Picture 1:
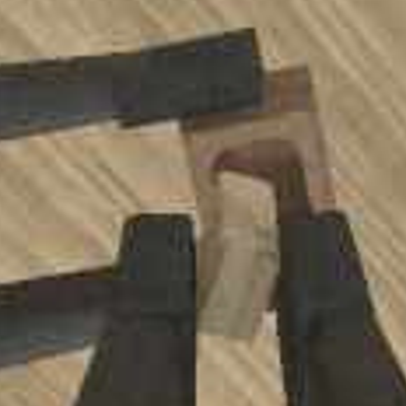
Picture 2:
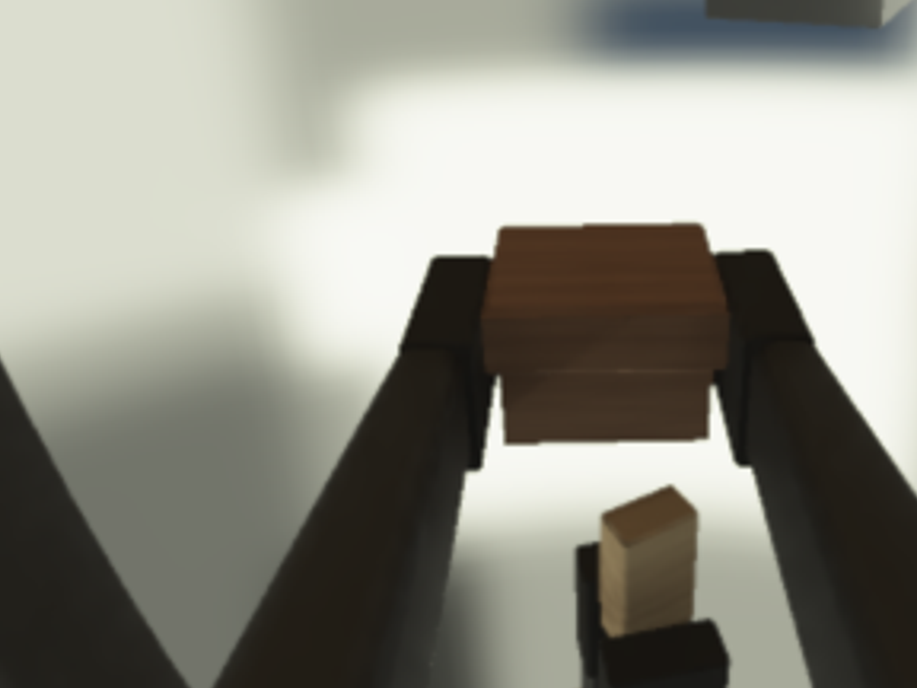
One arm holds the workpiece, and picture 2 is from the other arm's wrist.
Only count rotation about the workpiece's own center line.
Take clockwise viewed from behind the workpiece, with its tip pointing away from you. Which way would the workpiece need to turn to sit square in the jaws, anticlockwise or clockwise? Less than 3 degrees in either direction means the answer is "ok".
anticlockwise
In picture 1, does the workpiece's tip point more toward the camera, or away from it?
away
